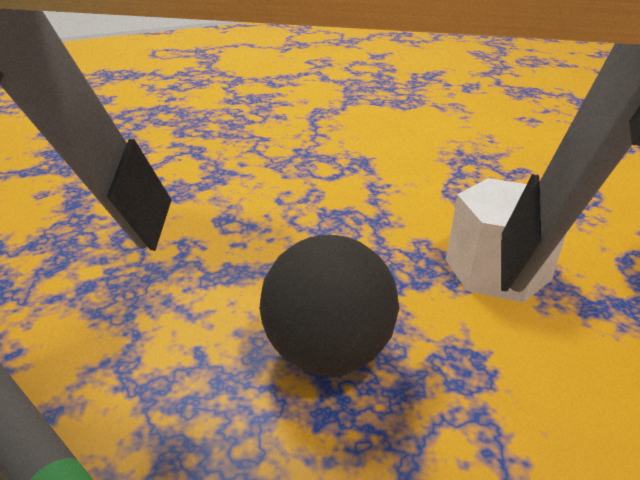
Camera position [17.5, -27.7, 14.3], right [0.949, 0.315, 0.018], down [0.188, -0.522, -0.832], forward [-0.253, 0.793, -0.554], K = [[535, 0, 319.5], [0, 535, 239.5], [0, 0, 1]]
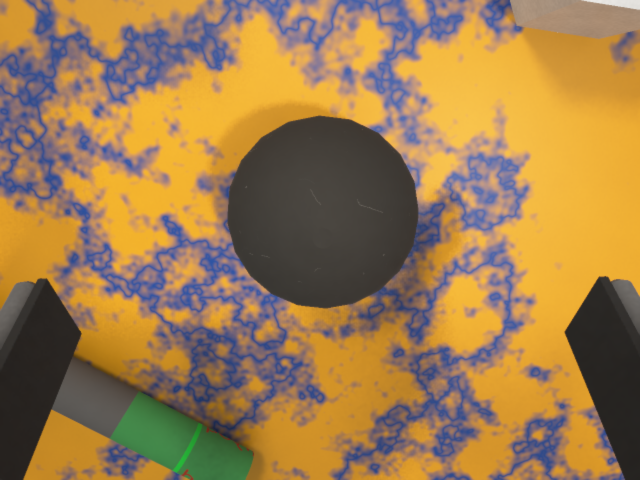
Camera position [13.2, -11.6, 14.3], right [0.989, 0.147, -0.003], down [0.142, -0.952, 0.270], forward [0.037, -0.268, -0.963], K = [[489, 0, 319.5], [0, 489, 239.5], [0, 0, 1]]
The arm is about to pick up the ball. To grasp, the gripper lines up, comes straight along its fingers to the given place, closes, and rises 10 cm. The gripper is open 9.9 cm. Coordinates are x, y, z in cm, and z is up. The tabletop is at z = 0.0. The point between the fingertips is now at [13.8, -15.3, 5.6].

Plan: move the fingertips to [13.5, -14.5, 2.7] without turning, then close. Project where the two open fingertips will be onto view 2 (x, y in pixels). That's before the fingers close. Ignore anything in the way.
[114, 226] and [519, 224]

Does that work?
Yes
